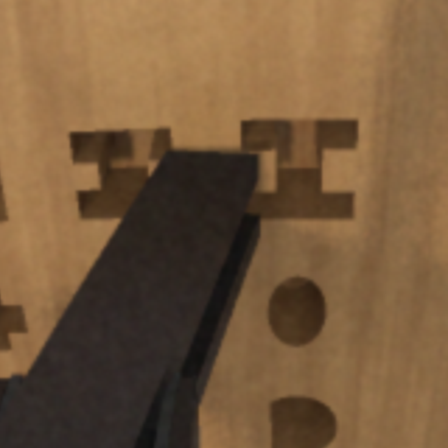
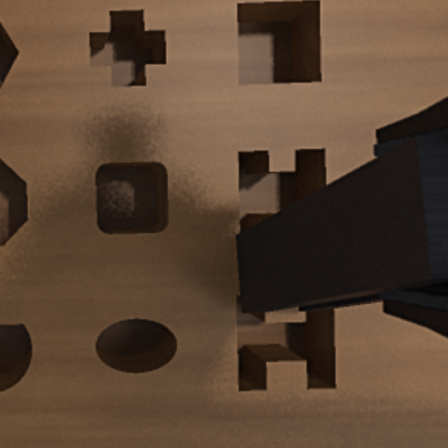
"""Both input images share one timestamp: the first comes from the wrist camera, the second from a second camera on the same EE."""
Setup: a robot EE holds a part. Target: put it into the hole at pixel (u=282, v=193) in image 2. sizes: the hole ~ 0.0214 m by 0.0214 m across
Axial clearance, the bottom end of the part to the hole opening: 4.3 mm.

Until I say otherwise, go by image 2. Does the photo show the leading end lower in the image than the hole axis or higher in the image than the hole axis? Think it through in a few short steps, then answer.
Leading end at (277, 272), hole at (282, 193)
Gap along the axis ≈ 4.3 mm
Pushed straight in, it lands at (273, 271)
Its miss has a component of 78.7 px toward the bottom of the picture
Scale that way ≈ 4.03 px/mm
Offset = 78.7 / 4.03 = 19.5 mm
Final answer: Lower

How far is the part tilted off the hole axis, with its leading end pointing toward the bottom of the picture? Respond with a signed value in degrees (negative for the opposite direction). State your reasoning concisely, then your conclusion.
Leading end at (277, 272)
50 mm back along its center line: (358, 247)
If it were straight, that would be at (350, 296)
The difference has a component of 49.4 px toward the top of the picture
At about 5.4 px/mm, that's 49.4 / 5.4 = 9.1 mm
Its tail end leans asin(9.1 / 50) = 10° that way, so its leading end points toward the bottom of the picture
Final answer: 10
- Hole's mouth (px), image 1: (123, 175)
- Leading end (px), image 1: (214, 193)
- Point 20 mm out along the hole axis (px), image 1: (111, 222)
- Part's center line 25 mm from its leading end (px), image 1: (185, 252)
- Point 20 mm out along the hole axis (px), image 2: (307, 192)
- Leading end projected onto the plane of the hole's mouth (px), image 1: (215, 183)

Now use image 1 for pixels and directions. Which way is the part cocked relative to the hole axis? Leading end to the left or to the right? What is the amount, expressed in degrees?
11° right
